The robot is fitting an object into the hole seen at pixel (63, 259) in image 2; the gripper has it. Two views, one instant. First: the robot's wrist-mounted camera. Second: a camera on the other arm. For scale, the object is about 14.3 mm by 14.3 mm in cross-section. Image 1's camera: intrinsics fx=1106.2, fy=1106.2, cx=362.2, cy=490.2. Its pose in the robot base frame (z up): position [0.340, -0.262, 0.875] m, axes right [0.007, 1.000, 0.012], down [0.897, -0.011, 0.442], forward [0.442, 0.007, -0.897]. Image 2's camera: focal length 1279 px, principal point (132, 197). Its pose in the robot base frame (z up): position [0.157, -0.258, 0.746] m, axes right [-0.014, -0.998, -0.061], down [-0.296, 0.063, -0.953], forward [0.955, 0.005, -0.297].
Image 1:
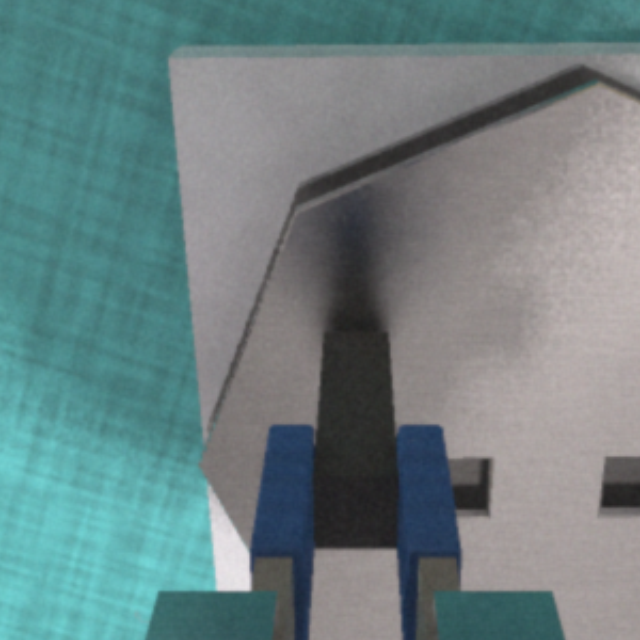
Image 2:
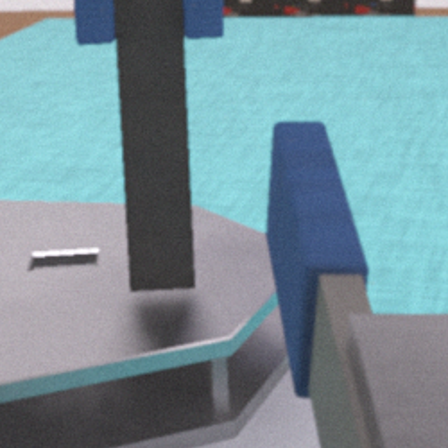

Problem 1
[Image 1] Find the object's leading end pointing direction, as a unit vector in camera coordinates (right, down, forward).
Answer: [0.00, -0.49, 0.87]

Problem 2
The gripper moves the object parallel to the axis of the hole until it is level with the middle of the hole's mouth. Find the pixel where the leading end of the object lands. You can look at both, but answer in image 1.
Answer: (356, 356)

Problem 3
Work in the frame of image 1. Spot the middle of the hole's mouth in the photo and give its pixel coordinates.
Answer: (456, 489)

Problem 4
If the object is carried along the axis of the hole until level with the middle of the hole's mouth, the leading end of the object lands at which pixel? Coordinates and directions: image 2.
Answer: (162, 293)

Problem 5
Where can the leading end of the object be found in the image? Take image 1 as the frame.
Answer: (356, 362)

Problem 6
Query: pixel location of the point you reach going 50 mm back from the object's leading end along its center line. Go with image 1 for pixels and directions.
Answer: (355, 469)

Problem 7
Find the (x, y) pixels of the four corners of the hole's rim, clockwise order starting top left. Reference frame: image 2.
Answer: (33, 253), (96, 249), (95, 266), (28, 270)

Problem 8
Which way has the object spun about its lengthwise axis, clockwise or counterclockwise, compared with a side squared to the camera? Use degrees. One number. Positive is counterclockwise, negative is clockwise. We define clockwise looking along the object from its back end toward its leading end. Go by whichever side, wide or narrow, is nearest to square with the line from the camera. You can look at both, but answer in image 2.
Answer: 0

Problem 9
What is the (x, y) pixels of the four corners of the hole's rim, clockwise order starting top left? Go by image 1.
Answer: (422, 460), (491, 459), (488, 517), (421, 518)

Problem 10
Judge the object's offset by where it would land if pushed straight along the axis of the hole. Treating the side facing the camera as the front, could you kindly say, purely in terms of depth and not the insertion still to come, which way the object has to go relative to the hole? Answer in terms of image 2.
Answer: Toward the back

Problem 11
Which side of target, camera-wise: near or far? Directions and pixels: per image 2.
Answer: Near.

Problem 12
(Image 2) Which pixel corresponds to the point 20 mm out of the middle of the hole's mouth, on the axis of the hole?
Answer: (57, 181)

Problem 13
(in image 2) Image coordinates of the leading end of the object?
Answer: (162, 280)

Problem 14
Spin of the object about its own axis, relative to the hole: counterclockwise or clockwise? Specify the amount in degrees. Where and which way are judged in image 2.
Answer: Clockwise, 1 deg

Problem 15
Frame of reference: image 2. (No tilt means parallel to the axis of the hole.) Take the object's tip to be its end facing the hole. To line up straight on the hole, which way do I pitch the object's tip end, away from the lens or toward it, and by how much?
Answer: Toward the lens, 2°
